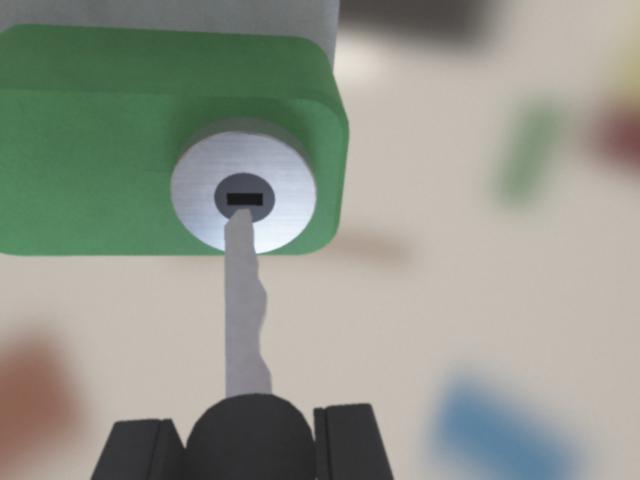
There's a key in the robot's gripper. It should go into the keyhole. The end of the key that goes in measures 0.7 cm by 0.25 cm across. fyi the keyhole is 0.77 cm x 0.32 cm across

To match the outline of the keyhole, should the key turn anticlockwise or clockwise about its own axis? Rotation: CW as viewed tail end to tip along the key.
Clockwise
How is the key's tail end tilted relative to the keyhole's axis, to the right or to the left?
Right
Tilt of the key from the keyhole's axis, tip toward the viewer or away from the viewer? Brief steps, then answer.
If it were straight, the key would be seen about 35° from end-on
It's seen about 62° from end-on
Its tail end leans 62 - 35 = 27° away from the viewer, so its tip points toward the viewer
=> Toward
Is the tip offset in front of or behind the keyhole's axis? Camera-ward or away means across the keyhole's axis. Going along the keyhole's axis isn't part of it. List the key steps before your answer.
Tip at (244, 212), keyhole at (244, 199)
Gap along the axis ≈ 13.9 mm
Pushed straight in, it lands at (247, 173)
Its miss has a component of 25.4 px toward the viewer
Scale that way ≈ 4.08 px/mm
Offset = 25.4 / 4.08 = 6.2 mm
=> In front
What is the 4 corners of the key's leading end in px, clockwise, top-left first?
(237, 209), (249, 208), (251, 215), (239, 216)
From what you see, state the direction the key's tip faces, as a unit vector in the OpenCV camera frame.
[-0.09, -0.91, 0.40]
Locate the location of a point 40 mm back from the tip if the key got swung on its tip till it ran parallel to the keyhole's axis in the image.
(230, 409)
